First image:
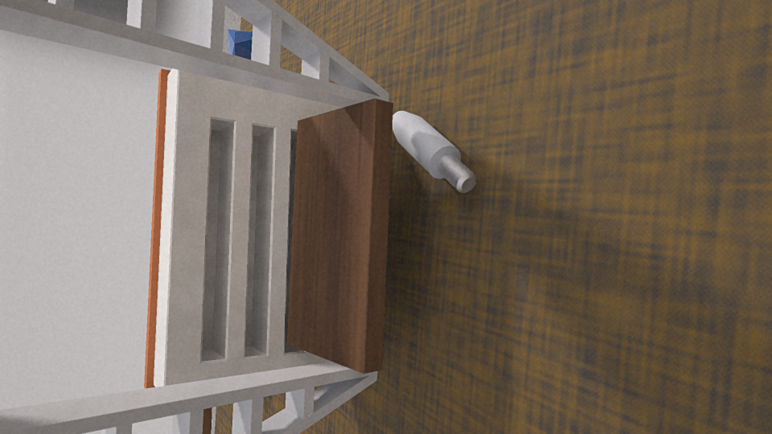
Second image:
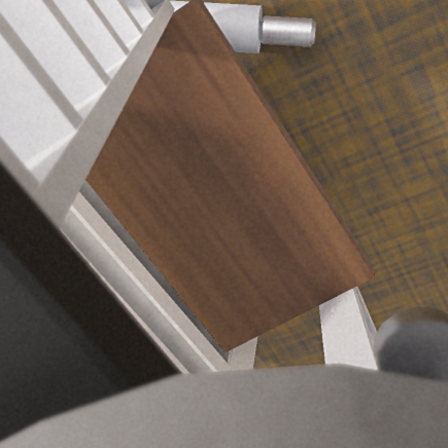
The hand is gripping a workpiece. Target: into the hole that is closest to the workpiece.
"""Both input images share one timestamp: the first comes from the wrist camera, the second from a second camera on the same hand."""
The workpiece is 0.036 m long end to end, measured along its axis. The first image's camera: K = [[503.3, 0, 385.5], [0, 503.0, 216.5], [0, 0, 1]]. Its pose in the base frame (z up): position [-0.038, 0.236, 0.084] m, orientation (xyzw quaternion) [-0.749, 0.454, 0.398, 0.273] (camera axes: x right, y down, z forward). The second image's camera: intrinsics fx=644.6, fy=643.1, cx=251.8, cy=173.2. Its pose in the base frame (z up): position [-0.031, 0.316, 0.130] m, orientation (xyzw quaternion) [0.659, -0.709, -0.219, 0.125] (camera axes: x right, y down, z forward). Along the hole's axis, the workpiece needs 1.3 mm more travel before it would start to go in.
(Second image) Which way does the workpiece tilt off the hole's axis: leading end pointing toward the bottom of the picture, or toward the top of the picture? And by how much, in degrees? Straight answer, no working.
Down, 1.5°
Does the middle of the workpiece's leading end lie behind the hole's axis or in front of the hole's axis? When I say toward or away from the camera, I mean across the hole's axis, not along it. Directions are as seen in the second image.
In front
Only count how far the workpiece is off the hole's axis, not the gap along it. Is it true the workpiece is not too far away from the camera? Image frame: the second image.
Yes
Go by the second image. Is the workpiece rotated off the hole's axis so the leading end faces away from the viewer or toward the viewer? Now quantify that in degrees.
Toward, 7.8°
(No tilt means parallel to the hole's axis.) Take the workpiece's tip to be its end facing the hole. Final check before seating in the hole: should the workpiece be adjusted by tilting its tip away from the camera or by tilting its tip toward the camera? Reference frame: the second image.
It should be adjusted by tilting its tip 7.8° away from the camera.
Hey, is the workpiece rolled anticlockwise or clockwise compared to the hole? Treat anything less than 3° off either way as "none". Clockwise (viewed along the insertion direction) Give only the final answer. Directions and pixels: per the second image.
none
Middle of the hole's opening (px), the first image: (298, 240)
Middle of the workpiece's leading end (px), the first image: (300, 231)
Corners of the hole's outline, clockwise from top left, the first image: (292, 130), (311, 133), (304, 351), (285, 353)
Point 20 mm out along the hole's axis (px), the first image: (328, 241)
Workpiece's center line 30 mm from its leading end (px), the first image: (363, 234)
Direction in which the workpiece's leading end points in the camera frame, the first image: [-0.64, 0.00, 0.77]
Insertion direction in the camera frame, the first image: [-0.54, 0.04, 0.84]
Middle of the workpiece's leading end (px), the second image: (137, 235)
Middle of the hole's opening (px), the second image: (140, 247)
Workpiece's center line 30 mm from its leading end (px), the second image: (266, 161)
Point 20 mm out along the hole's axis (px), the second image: (221, 204)
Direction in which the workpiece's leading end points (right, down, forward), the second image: [-0.85, 0.48, 0.22]
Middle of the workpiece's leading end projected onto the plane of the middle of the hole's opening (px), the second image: (132, 237)
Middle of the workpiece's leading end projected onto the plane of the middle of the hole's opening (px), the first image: (298, 231)
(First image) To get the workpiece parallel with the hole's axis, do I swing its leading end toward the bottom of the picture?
Yes
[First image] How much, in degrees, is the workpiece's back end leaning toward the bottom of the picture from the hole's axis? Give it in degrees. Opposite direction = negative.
1.8
